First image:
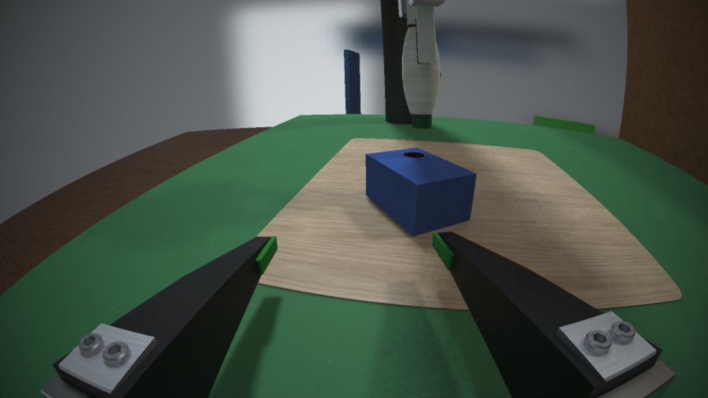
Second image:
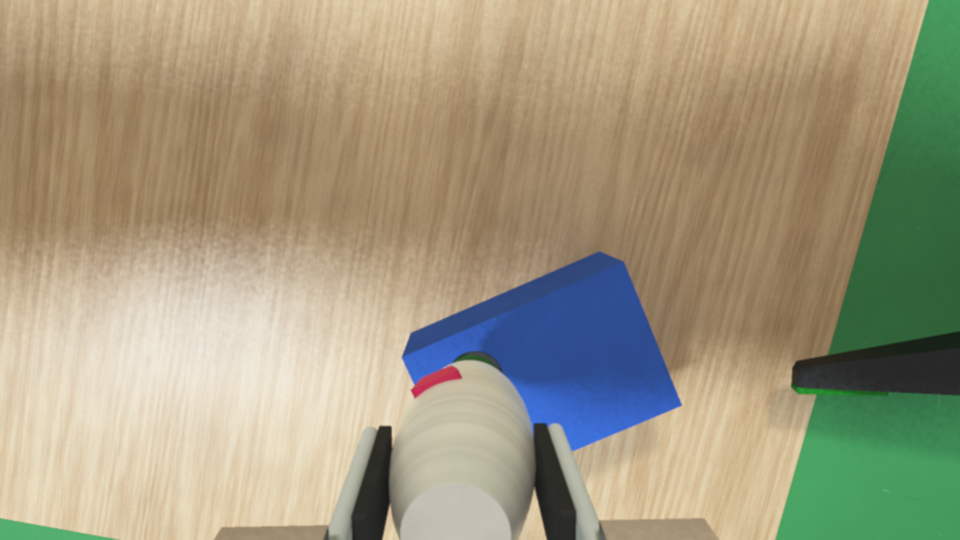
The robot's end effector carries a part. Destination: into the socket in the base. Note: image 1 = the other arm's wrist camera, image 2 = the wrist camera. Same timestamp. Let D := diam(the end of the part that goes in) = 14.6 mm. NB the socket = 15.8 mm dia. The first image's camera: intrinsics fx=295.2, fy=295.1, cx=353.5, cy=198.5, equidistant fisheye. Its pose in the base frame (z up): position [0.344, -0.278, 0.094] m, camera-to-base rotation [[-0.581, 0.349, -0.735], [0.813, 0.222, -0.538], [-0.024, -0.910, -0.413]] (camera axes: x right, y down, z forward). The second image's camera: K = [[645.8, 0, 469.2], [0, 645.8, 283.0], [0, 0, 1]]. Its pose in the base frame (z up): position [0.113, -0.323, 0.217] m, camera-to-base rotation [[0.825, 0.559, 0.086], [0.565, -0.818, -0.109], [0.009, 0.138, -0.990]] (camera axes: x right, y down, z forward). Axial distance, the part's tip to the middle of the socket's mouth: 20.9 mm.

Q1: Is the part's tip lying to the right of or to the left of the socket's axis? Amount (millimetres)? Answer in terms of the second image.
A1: Left, 0.8 mm

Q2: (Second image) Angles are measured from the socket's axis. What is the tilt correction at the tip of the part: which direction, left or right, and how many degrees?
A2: Left, 3°

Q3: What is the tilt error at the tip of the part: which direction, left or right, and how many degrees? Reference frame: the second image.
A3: Right, 3°

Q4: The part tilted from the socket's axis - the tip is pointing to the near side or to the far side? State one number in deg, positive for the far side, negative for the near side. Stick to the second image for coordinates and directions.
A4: -1

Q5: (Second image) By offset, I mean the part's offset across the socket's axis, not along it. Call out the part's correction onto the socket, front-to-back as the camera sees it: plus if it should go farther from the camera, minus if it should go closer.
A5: +5.3 mm
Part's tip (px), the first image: [421, 127]
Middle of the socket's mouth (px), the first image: [414, 154]
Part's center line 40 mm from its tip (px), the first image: [421, 73]
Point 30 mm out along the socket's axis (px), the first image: [415, 115]
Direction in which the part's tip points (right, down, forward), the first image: [0.05, 0.93, 0.37]
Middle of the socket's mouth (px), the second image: [475, 378]
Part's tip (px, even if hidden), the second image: [472, 381]
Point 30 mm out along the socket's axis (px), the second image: [477, 412]
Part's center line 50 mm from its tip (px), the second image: [463, 465]
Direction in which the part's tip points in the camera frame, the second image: [0.04, -0.16, 0.99]
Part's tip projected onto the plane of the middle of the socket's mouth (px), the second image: [471, 360]
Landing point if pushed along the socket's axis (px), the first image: [420, 154]

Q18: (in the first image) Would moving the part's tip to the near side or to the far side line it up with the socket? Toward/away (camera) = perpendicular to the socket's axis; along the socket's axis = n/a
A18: Near side

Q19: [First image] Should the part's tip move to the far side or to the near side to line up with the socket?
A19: Near side

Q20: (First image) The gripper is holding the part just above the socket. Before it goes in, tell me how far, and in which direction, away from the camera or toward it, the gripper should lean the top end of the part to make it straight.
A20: 2 degrees, toward the camera
